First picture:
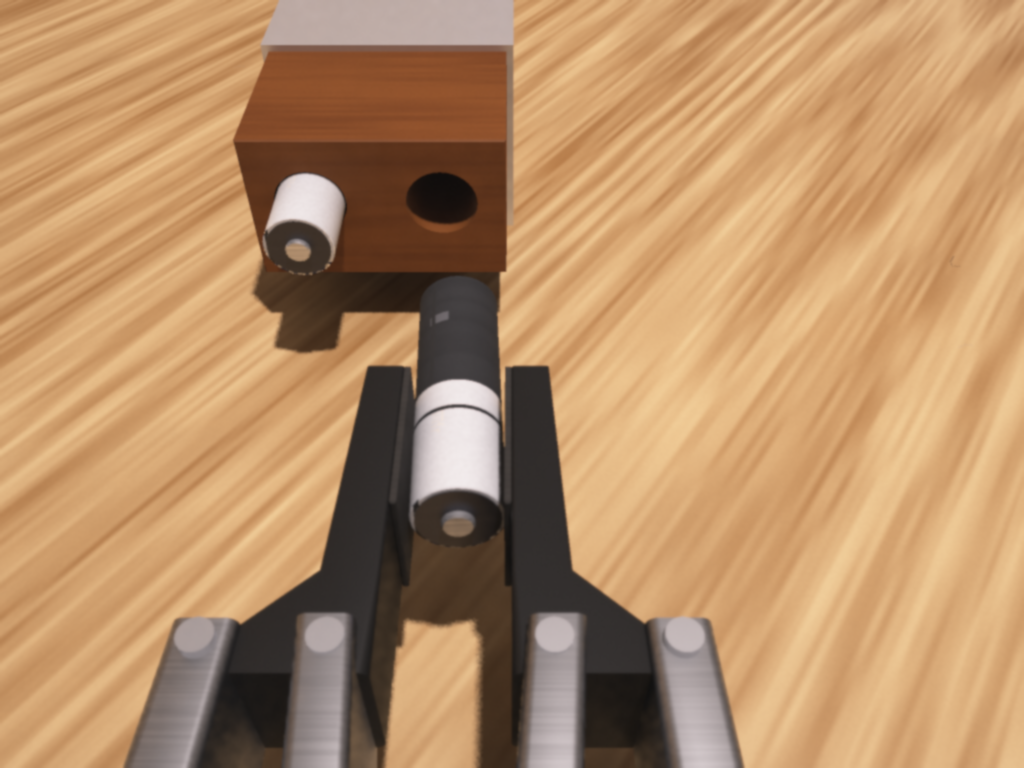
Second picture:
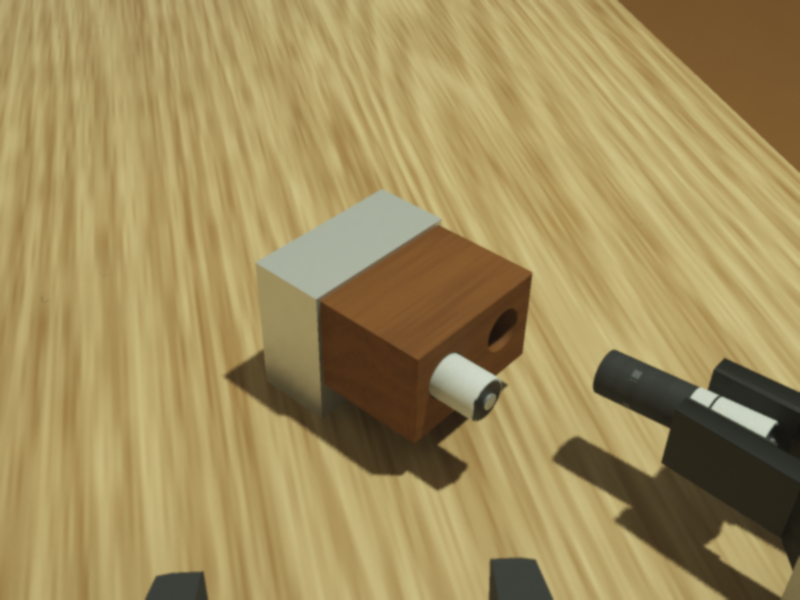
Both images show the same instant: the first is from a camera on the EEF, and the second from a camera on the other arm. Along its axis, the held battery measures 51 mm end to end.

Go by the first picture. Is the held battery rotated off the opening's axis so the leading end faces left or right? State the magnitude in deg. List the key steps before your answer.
Leading end at [458, 305]
50 mm back along its center line: [458, 520]
If it were straight, that would be at [444, 529]
The difference has a component of 12.3 px right
At about 6.84 px/mm, that's 12.3 / 6.84 = 1.8 mm
Its tail end leans asin(1.8 / 50) = 2° that way, so its leading end points left
Answer: 2° left
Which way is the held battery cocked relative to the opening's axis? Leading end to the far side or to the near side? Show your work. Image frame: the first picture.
If it were straight, the held battery would be seen about 41° from end-on
It's seen about 38° from end-on
Its tail end leans 41 - 38 = 3° to the near side, so its leading end points to the far side
Answer: far side
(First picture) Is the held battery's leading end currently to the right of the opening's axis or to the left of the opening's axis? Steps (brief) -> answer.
Leading end at [458, 305], opening at [441, 203]
Gap along the axis ≈ 33.7 mm
Pushed straight in, it lands at [465, 200]
Its miss has a component of 23.2 px right
Scale that way ≈ 4.74 px/mm
Offset = 23.2 / 4.74 = 4.9 mm
Answer: right
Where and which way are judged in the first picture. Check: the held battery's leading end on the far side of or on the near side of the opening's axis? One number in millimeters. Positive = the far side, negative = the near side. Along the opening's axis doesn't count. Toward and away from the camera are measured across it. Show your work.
The first picture: leading end at [458, 305], opening at [441, 203]
The second picture: leading end at [604, 370], opening at [502, 330]
Let g be the gap along the axis, d the offset away from the first picture's camera, and s the offset to the right in the first picture
s ≈ 4.9 mm
In the first picture it looks 18.3 mm out along the axis: 0.57 g + 0.82 d - 0.02 s = 18.3
In the second picture it looks 31.9 mm out along the axis: 0.91 g + 0.26 d + 0.33 s = 31.9
Solving: g = 33.5 mm, d = -0.9 mm
Answer: -0.9
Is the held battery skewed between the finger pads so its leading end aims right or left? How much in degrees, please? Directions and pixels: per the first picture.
2° left
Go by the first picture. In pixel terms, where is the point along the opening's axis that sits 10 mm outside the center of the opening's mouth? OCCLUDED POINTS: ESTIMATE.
[439, 231]
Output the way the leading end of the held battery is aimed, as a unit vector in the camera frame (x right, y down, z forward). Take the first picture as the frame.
[-0.04, -0.69, 0.73]
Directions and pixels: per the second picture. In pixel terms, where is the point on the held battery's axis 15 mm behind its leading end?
[649, 391]
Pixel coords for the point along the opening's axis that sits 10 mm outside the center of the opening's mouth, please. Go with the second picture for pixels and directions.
[529, 344]
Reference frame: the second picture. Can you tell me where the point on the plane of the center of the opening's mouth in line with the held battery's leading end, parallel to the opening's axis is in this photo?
[512, 321]
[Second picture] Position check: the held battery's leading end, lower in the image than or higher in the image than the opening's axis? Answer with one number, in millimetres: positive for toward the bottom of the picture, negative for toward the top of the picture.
-4.0
